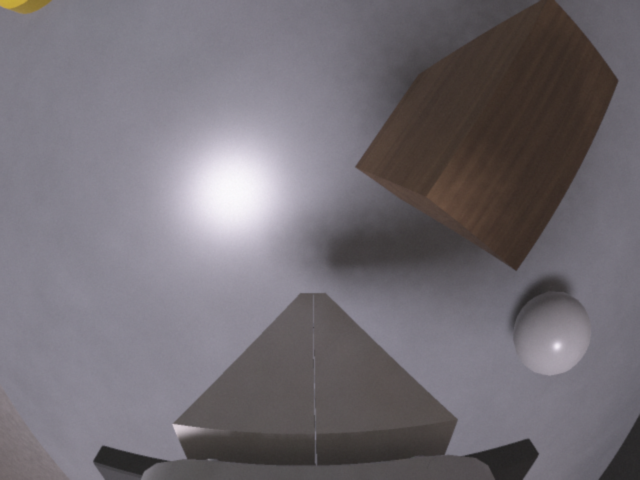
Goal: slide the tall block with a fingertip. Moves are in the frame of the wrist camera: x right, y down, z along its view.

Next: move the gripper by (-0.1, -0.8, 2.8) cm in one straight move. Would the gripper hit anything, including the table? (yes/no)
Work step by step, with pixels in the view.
Path of the gripper's tip: (313, 304) to (312, 278)
Height above the table: 4.1 cm to 1.2 cm
Nothing is in the way.
Answer: no

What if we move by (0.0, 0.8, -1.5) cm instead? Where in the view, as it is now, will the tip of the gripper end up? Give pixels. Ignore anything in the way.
(312, 331)

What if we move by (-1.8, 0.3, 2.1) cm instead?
(278, 301)

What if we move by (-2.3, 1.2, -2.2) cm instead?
(249, 346)

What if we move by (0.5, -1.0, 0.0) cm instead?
(326, 281)
